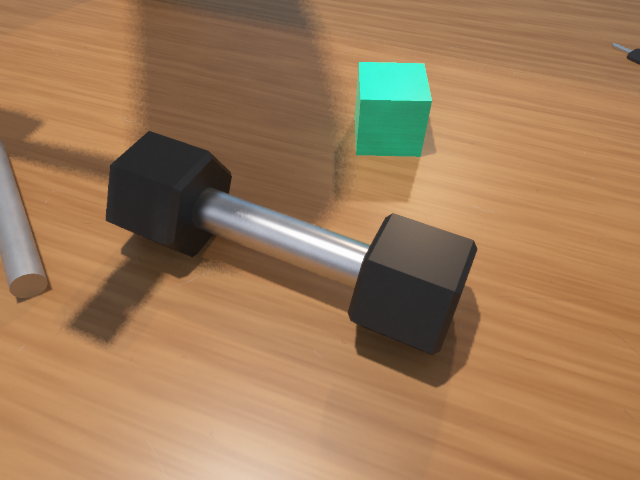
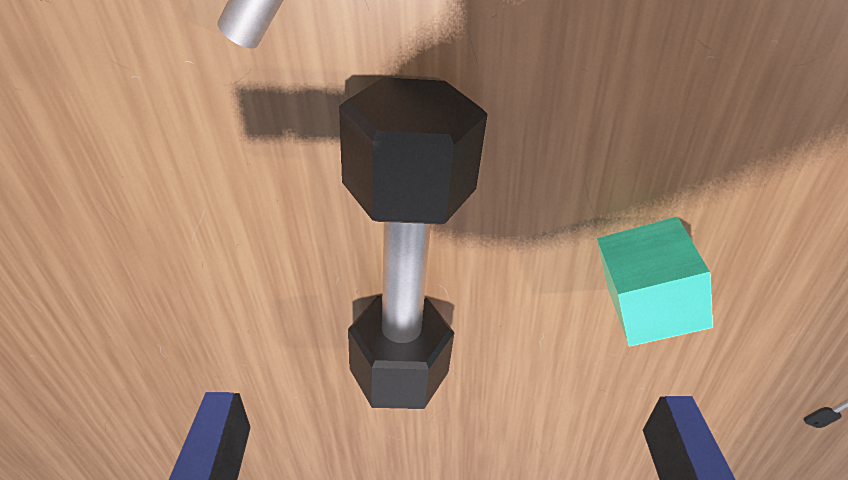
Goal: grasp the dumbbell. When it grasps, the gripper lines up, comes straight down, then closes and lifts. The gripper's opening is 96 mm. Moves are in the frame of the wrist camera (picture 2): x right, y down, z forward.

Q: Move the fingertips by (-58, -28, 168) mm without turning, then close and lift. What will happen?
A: A finger hits the dumbbell on the way in.

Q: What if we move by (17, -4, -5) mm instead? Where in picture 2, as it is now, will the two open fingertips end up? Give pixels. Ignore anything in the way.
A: (313, 401) and (734, 405)

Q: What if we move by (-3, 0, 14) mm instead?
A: (252, 393) and (617, 396)

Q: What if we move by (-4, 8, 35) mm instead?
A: (270, 399) and (589, 401)

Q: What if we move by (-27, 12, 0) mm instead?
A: (130, 459) and (537, 461)
